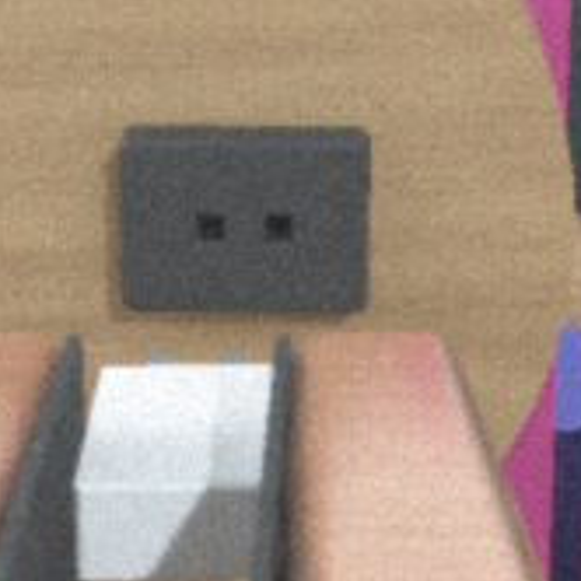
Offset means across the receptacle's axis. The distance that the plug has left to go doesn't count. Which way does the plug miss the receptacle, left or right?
left

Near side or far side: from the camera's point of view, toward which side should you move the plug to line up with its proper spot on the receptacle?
Near side

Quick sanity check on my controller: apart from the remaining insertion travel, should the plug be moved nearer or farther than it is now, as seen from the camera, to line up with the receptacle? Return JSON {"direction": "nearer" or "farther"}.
{"direction": "nearer"}

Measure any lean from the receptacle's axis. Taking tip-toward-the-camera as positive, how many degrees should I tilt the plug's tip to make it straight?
3 degrees

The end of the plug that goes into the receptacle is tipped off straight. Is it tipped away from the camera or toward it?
away

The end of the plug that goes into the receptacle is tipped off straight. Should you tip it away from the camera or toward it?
toward
